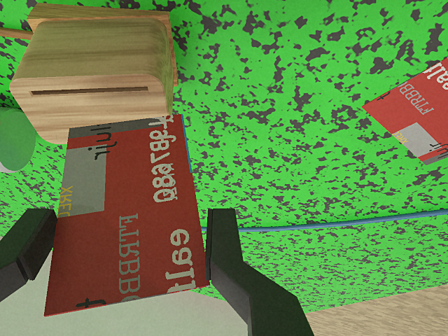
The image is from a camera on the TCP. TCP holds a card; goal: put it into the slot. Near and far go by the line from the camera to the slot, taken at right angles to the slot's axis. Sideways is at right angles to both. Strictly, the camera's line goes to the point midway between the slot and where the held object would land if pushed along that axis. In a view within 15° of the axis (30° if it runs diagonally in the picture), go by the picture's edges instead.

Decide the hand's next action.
Swing the card's tail end 6° left and 5° away from the camera, pivoting on its leading end. Move the card 19 mm left and 1 mm towards the camera. Then guide it straight in.
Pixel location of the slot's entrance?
[90, 91]
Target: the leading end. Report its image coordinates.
[127, 121]
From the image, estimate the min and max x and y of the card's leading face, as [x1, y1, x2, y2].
[72, 113, 180, 128]
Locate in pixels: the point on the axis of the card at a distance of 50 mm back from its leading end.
[128, 208]
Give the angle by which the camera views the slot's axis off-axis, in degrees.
44°
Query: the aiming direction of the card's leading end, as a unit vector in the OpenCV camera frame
[-0.18, -0.77, 0.61]
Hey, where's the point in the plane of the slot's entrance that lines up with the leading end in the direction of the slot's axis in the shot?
[130, 102]
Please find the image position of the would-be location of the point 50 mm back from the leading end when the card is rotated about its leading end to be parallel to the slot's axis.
[113, 212]
